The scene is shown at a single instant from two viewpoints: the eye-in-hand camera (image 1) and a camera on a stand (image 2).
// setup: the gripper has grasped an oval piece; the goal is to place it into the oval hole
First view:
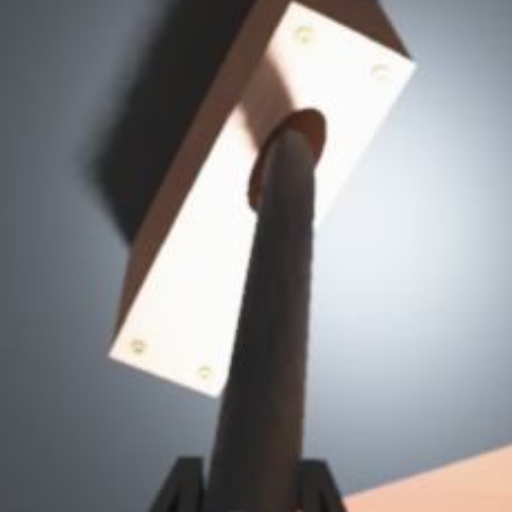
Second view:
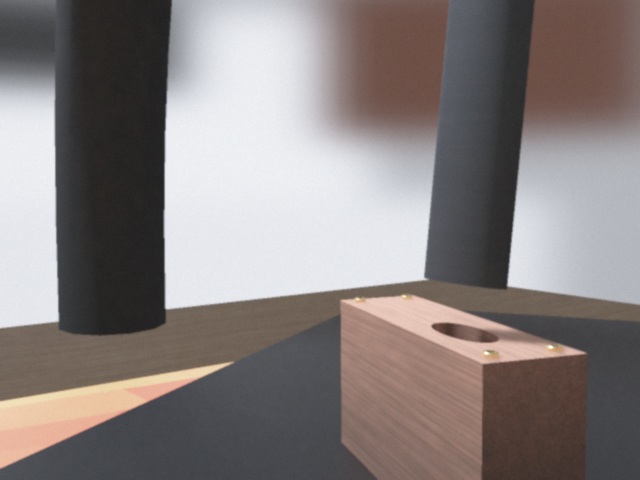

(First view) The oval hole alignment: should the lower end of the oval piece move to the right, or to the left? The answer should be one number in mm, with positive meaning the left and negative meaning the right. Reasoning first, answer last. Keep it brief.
Leading end at [289, 189], oval hole at [286, 163]
Gap along the axis ≈ 13.8 mm
Pushed straight in, it lands at [286, 163]
Its miss has a component of 0.1 px to the right
Scale that way ≈ 4.57 px/mm
Offset = 0.1 / 4.57 = 0.0 mm
Answer: 0.0
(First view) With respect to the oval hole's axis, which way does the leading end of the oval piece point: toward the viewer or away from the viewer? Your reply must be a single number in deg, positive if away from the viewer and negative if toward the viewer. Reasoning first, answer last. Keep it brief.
Leading end at [289, 189]
50 mm back along its center line: [275, 312]
If it were straight, that would be at [305, 322]
The difference has a component of 12.9 px toward the viewer
At about 5.21 px/mm, that's 12.9 / 5.21 = 2.5 mm
Its back end leans asin(2.5 / 50) = 3° that way, so its leading end points away from the viewer
Answer: 3
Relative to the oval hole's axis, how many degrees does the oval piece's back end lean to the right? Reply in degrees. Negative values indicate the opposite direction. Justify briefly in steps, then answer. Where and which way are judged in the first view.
Leading end at [289, 189]
50 mm back along its center line: [275, 312]
If it were straight, that would be at [305, 322]
The difference has a component of 28.8 px to the left
At about 6.23 px/mm, that's 28.8 / 6.23 = 4.6 mm
Its back end leans asin(4.6 / 50) = 5° that way, so its leading end points to the right
Answer: -5
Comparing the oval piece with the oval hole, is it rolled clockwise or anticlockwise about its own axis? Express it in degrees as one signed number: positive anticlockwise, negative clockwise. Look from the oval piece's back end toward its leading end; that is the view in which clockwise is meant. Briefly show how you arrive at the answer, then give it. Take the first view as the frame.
Across its leading end, its midline runs from [262, 188] to [316, 190]
Matched to the oval hole, that would run from [265, 177] to [313, 201]
So it's rolled about 26° anticlockwise
Answer: 26
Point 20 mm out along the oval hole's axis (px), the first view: [291, 202]
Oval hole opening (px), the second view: [463, 332]
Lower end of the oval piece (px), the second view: [463, 283]
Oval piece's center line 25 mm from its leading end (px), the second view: [472, 194]
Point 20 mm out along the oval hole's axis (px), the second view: [464, 261]
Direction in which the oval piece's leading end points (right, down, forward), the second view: [-0.09, 1.00, 0.03]
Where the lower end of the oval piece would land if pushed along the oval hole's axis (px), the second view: [463, 332]
